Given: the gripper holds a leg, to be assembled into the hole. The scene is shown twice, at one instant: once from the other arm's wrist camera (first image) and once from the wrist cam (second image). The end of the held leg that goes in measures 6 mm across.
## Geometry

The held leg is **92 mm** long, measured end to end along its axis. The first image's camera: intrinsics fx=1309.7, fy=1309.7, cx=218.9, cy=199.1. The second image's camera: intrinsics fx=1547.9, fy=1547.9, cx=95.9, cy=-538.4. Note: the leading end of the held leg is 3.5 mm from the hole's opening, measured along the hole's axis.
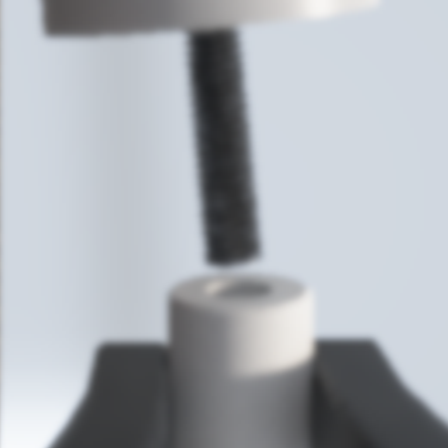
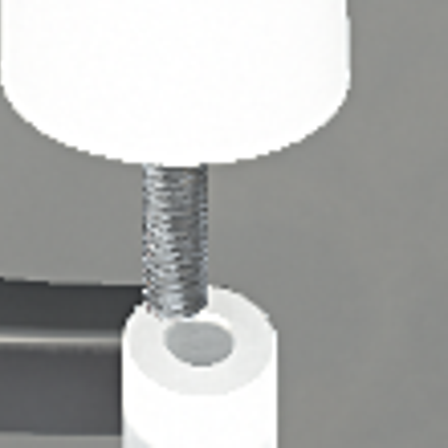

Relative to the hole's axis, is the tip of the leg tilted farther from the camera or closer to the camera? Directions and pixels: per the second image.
Closer
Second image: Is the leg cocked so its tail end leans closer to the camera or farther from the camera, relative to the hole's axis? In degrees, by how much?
5° farther
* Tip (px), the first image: [233, 260]
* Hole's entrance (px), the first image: [239, 289]
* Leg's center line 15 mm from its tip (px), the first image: [219, 106]
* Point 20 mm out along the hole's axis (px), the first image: [238, 86]
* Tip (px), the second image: [175, 302]
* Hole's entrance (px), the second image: [200, 338]
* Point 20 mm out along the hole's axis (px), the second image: [198, 147]
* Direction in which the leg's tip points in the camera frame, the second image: [0.01, 0.99, 0.13]
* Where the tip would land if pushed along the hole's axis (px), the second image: [175, 334]
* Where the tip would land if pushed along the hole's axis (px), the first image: [234, 295]
